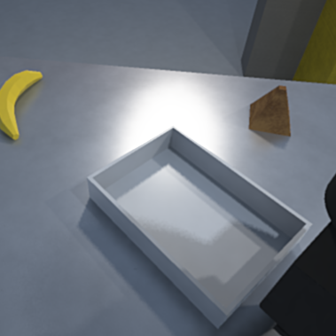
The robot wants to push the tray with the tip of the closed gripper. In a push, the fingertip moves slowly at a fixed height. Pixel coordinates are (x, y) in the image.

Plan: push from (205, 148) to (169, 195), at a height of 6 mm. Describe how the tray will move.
It slides, and turns counterclockwise by about 20° (seen from above).

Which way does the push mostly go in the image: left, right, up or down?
down
